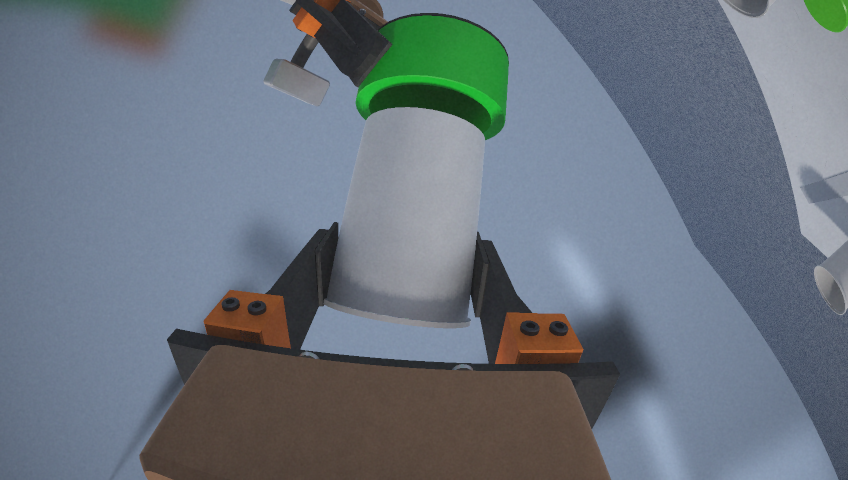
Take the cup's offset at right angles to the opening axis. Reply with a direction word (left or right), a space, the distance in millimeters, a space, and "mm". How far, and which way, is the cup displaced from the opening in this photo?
left 1 mm
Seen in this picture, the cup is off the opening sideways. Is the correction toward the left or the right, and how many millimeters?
Toward the right, 1 mm
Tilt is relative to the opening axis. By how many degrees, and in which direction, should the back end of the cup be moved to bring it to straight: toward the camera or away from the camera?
2°, toward the camera
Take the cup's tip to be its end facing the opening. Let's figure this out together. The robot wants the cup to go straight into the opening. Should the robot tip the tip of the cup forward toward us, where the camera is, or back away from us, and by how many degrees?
Back away from us, 2 degrees.
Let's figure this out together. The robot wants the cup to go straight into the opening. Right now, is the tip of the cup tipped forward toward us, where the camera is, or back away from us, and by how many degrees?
Forward toward us, 2 degrees.
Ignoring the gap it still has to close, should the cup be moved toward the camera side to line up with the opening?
No
